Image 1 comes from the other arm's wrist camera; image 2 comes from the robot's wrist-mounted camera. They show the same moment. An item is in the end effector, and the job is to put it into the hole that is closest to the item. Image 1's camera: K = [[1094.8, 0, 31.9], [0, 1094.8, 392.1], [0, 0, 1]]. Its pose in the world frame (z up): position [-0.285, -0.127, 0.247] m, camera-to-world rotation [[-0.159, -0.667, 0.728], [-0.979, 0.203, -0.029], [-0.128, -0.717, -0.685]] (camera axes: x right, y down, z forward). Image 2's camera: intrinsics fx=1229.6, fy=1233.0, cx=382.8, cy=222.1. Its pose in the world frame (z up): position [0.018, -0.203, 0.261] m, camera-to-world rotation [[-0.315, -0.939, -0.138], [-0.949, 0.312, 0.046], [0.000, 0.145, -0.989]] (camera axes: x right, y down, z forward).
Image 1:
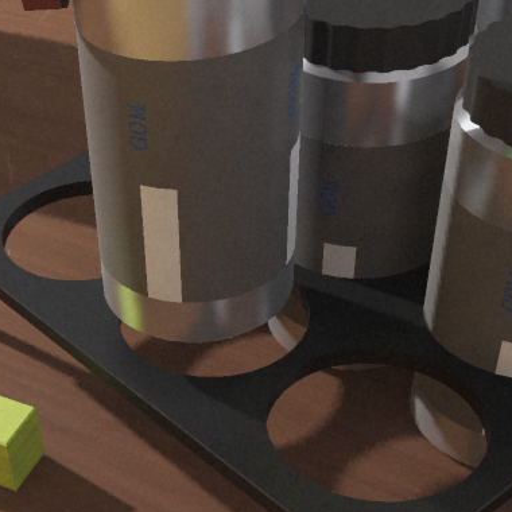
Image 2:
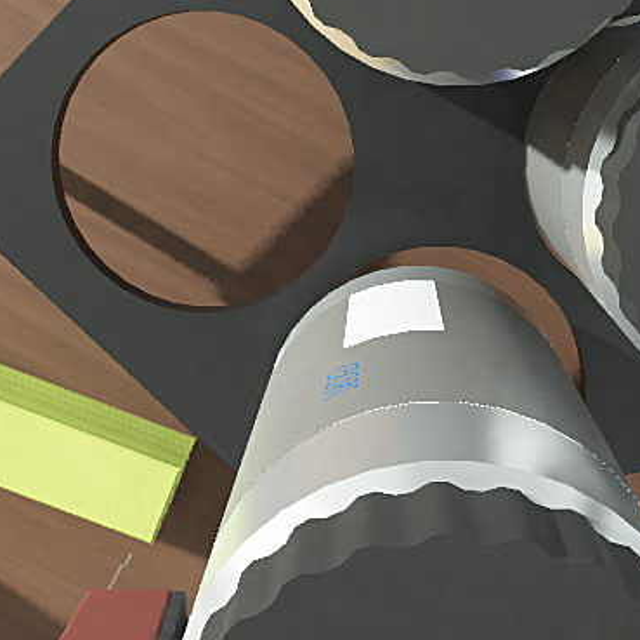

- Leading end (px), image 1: x=197, y=285
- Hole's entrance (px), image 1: x=212, y=312
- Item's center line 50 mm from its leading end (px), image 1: x=192, y=130
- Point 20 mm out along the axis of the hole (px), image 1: x=211, y=256
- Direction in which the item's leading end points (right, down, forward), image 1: [0.13, 0.72, 0.69]
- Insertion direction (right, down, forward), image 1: [0.13, 0.72, 0.69]
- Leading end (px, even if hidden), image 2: x=417, y=411
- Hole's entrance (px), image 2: x=438, y=392
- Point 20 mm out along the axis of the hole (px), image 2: x=443, y=425
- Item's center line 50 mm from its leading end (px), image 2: x=426, y=519
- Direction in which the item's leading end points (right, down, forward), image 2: [0.00, -0.15, 0.99]
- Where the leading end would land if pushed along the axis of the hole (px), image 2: x=415, y=394
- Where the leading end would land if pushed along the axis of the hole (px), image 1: x=198, y=313
